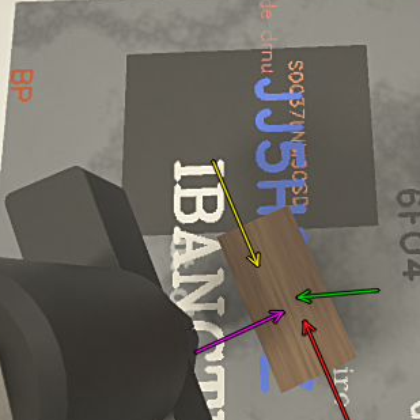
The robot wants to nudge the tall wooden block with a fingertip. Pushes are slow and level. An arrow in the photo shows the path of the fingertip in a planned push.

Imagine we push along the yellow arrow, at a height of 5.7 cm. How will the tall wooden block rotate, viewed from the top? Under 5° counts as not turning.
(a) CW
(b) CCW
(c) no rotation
b
